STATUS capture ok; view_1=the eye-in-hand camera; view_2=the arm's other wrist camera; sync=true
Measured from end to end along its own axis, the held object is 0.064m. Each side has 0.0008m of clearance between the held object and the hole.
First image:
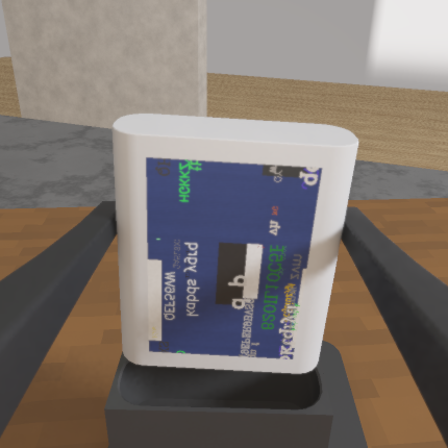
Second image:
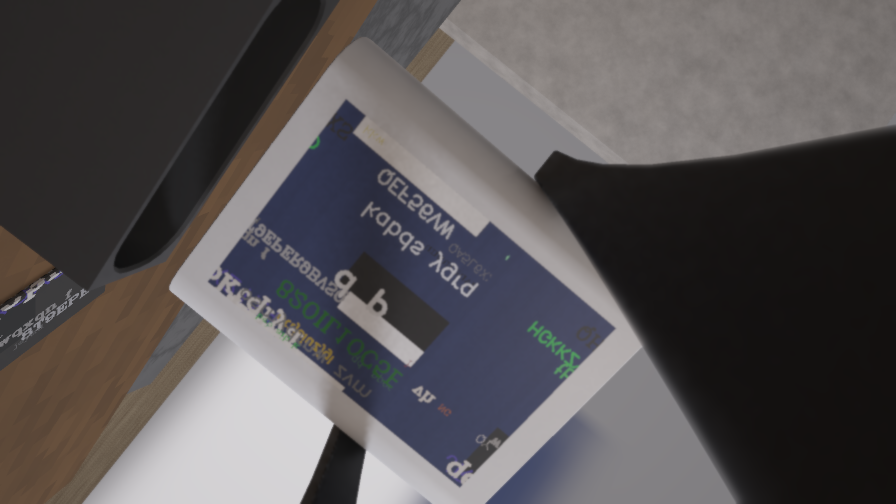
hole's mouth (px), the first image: (220, 377)
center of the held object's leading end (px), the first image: (221, 345)
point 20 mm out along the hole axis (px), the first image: (221, 322)
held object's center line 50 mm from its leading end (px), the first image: (231, 185)
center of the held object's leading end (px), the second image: (269, 169)
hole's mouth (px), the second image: (220, 137)
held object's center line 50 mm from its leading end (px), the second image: (493, 356)
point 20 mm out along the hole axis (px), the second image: (317, 212)
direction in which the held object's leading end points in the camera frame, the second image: [-0.76, -0.64, -0.05]
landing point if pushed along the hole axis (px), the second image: (228, 137)
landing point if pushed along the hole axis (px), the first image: (220, 368)

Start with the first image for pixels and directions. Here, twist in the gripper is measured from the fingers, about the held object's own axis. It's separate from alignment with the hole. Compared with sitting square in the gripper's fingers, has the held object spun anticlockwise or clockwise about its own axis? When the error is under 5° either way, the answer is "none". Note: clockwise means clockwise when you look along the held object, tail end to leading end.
none

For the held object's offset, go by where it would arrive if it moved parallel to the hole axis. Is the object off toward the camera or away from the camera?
away from the camera

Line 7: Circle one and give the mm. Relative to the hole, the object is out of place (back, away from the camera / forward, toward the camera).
Back, away from the camera, 3.0 mm

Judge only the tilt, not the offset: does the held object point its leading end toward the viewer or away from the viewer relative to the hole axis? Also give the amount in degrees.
toward, 1°

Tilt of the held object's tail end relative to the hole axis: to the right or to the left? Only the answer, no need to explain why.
right

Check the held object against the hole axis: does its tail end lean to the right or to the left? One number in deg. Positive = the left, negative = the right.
-2
